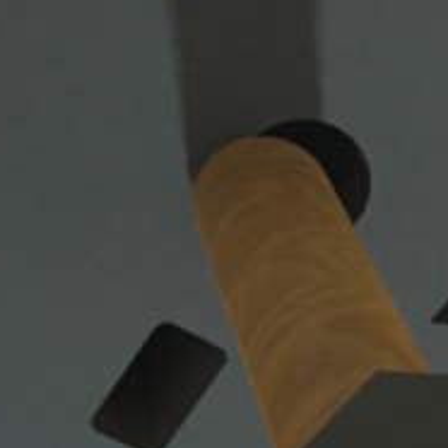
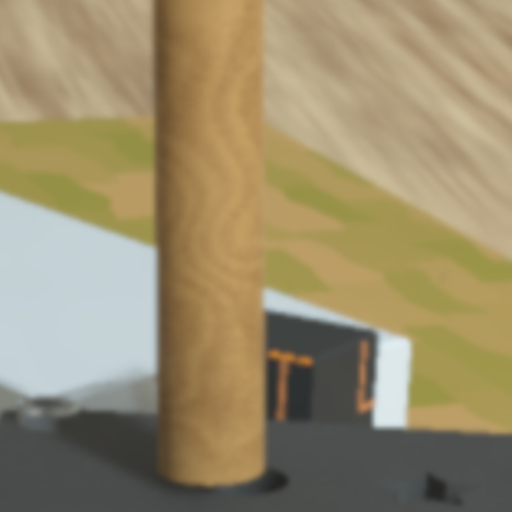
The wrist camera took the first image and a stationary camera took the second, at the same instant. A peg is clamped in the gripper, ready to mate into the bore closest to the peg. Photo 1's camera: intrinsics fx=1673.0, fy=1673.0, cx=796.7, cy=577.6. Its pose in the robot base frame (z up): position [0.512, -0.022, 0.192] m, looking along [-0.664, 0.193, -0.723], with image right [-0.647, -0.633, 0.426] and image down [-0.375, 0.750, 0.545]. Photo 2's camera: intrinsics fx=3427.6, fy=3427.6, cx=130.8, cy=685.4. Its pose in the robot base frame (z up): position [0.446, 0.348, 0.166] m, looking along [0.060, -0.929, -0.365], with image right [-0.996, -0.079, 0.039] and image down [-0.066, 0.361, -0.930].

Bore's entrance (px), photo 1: (304, 184)
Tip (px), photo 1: (263, 202)
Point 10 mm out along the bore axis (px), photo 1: (331, 231)
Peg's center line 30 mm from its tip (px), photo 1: (330, 355)
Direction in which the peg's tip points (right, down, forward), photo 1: [-0.39, -0.52, 0.76]
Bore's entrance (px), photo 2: (235, 478)
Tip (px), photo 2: (210, 469)
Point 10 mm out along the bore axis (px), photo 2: (240, 386)
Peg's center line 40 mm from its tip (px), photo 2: (208, 83)
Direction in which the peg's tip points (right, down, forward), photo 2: [0.01, 0.94, 0.35]
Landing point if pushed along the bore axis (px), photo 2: (210, 485)
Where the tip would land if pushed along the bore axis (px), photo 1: (259, 194)

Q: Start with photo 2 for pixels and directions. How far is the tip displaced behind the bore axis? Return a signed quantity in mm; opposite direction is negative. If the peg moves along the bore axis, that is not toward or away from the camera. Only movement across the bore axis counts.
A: -2.7

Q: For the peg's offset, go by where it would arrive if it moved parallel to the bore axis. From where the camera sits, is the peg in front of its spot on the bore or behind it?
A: in front

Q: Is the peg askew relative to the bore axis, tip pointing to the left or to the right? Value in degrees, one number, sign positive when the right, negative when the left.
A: 3
